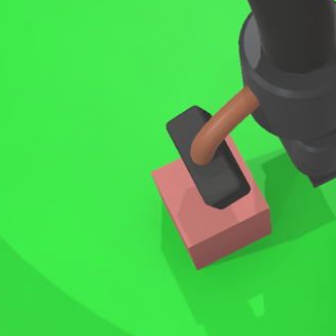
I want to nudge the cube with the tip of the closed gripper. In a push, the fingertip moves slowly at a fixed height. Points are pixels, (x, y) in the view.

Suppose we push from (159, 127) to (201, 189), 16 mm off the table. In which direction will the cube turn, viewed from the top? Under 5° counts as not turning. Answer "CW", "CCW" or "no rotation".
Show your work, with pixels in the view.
In the view, it goes mostly down.
The center of mass is at (213, 203). Projected to the push's height, it's at (214, 209).
The push's line passes through the center of mass.
Pushing down, through the center of mass, slides it with almost no turn.
Answer: no rotation
